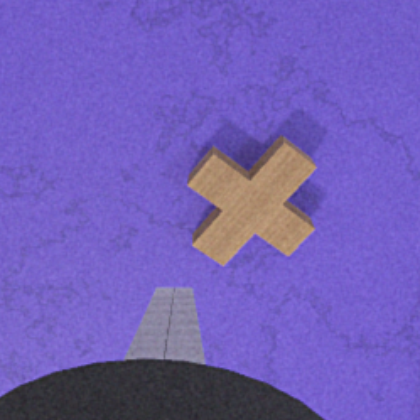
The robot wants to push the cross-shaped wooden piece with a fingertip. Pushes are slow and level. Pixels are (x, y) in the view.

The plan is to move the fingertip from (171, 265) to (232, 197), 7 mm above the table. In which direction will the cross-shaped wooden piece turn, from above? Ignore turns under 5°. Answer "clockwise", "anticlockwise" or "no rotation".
clockwise
